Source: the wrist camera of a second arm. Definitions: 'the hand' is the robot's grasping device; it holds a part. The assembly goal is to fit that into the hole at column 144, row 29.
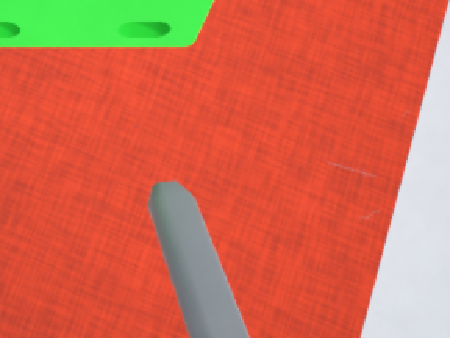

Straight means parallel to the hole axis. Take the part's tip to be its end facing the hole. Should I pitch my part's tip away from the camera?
No.

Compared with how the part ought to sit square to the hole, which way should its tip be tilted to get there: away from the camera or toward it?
Toward it

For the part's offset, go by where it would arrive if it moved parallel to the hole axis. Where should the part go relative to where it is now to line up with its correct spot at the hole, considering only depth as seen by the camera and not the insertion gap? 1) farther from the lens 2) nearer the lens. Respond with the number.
2

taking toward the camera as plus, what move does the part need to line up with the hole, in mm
+12 mm

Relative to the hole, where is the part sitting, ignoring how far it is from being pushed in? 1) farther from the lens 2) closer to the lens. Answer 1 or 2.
1

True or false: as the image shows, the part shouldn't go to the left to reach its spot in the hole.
False

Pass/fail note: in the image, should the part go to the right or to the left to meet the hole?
To the left

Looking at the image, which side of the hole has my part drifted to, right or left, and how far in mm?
Right, 1 mm

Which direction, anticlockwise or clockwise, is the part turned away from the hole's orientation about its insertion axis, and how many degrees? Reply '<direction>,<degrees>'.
clockwise,13

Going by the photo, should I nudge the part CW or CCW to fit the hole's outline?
Nudge it 13° CCW.

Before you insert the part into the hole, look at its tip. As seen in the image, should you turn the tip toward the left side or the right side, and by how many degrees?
The right side, 13 degrees

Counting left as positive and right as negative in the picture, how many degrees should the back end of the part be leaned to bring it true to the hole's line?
13°

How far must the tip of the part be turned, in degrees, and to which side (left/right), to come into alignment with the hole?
13 degrees, right
